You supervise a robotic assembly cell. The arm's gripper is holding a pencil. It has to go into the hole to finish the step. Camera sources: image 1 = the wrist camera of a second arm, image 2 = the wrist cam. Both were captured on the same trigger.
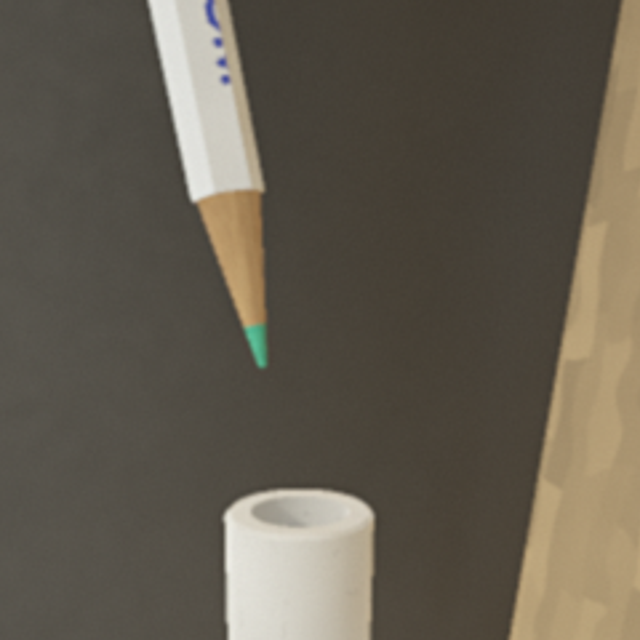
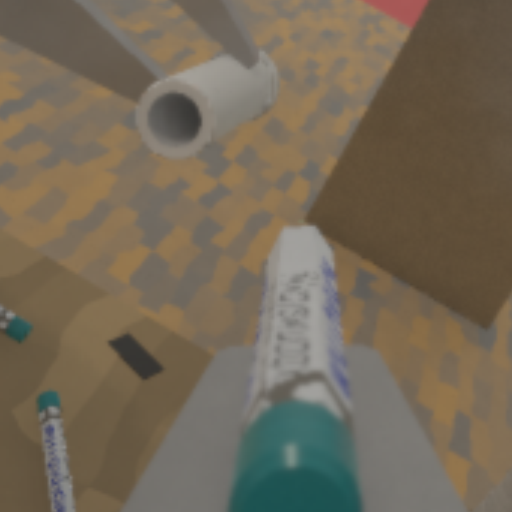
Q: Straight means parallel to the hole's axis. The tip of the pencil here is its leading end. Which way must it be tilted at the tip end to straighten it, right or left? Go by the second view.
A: right
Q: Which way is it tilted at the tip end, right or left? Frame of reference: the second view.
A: left
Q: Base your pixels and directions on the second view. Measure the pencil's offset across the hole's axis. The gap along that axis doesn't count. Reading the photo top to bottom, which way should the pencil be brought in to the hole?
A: Toward the top
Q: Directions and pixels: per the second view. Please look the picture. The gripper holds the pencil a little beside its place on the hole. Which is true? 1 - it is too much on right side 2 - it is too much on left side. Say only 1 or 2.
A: 1
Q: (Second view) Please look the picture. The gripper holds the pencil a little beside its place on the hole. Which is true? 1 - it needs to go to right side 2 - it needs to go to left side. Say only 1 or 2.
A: 2
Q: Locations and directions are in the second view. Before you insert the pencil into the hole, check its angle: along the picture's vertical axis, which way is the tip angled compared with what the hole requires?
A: Down
